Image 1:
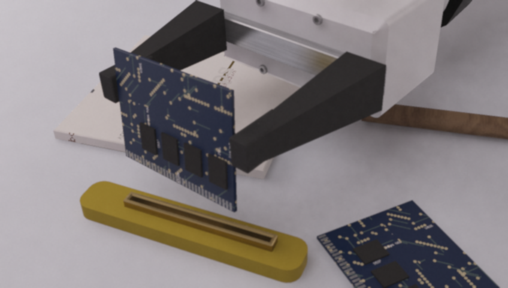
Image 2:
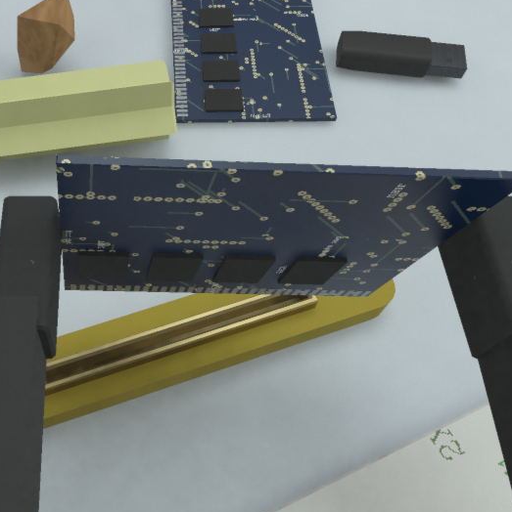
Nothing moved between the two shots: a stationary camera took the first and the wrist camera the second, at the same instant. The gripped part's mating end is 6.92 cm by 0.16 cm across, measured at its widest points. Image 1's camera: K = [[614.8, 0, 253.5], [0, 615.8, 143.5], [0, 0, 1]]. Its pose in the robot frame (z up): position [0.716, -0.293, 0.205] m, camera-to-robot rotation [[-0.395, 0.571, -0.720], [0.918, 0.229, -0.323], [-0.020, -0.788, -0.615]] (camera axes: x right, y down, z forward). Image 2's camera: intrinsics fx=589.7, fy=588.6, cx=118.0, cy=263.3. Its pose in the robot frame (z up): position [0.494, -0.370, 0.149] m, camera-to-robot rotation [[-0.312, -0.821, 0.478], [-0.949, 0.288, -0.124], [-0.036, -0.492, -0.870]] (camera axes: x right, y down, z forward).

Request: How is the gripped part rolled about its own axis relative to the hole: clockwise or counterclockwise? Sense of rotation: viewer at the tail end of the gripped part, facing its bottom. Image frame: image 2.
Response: Clockwise
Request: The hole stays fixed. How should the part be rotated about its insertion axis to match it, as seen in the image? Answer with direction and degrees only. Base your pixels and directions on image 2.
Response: counterclockwise 18 degrees
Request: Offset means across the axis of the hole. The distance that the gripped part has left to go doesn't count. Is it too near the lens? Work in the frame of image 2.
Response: No
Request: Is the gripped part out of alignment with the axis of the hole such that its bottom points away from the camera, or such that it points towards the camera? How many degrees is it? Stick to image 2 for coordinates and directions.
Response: 6° away
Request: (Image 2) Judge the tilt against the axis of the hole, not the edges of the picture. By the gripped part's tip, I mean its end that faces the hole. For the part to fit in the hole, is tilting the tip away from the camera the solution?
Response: No
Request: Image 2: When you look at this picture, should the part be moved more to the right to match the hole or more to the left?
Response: left
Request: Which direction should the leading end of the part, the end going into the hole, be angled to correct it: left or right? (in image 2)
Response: right
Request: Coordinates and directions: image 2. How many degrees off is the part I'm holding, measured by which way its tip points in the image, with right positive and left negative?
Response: -7°
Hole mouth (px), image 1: (197, 216)
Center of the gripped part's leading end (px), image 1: (177, 181)
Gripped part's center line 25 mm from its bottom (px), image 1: (173, 130)
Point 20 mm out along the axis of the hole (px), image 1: (194, 183)
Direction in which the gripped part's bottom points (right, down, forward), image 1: [0.01, 0.88, 0.48]
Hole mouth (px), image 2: (179, 332)
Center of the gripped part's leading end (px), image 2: (217, 290)
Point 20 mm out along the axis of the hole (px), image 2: (184, 297)
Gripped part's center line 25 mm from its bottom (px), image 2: (246, 246)
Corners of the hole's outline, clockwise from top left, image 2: (42, 370), (303, 286), (309, 296), (45, 381)
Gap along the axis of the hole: 18.1 mm
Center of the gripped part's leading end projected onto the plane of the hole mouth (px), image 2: (209, 322)
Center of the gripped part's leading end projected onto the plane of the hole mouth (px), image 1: (181, 212)
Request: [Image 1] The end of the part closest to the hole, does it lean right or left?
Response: It leans left.
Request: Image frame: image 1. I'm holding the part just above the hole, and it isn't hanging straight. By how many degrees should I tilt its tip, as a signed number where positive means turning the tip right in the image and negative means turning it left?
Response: 2°
